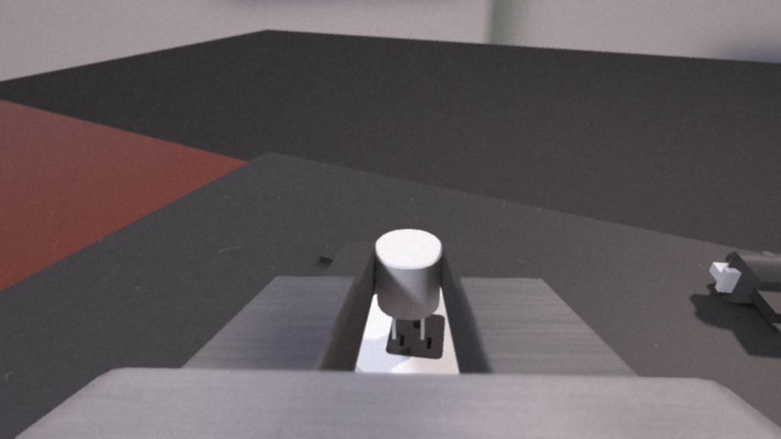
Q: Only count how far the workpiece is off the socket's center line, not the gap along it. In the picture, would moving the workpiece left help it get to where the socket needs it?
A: No
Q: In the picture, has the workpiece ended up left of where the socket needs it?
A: Yes
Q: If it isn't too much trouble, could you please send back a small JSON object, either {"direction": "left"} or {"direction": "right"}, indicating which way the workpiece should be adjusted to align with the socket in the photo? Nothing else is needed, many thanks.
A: {"direction": "right"}
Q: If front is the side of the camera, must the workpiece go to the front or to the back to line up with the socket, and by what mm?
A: To the back, 2 mm.
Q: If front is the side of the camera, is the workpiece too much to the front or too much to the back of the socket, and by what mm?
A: Too much to the front, 2 mm.
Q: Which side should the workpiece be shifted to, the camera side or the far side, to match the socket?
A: The far side, 2 mm.
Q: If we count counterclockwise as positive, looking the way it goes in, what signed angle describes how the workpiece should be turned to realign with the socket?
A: -7°
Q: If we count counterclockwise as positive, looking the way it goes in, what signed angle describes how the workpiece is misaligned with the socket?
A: 7°
